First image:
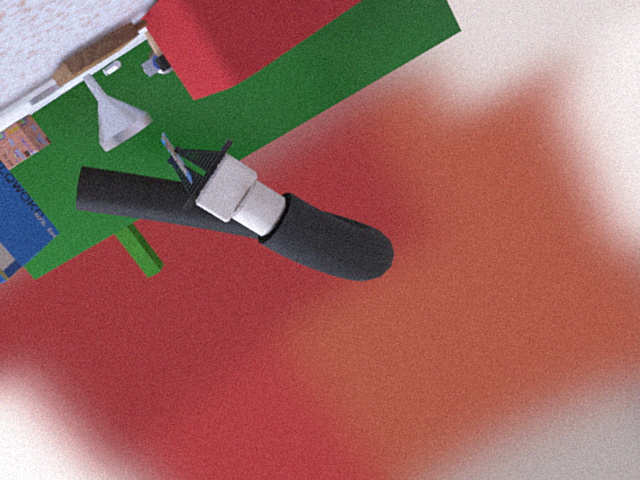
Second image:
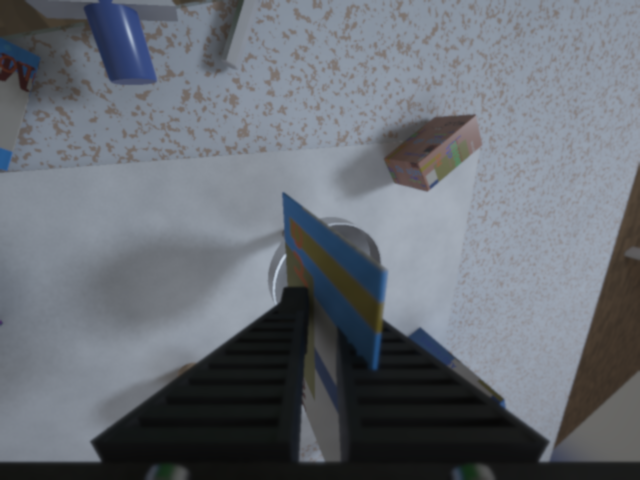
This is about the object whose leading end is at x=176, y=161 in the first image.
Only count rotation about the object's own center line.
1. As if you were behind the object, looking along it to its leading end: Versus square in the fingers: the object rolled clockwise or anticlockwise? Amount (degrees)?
24° anticlockwise
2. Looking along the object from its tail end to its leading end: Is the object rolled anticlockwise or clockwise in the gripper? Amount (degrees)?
24° anticlockwise
